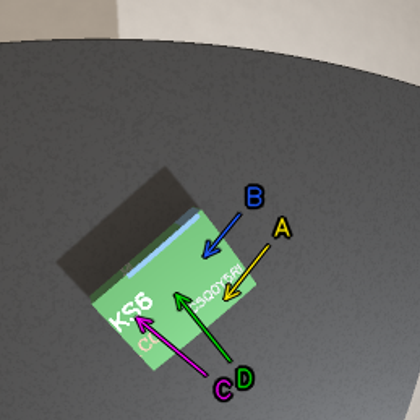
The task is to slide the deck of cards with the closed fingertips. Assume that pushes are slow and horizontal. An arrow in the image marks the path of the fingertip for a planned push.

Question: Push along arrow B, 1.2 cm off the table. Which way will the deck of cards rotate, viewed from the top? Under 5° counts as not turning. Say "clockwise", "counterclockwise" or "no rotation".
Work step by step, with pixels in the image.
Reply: The push goes from (239, 214) to (205, 255).
In the image, it goes mostly down.
The center of mass is at (174, 290).
The push's line passes through the center of mass.
Pushing down, through the center of mass, slides it with almost no turn.
Answer: no rotation
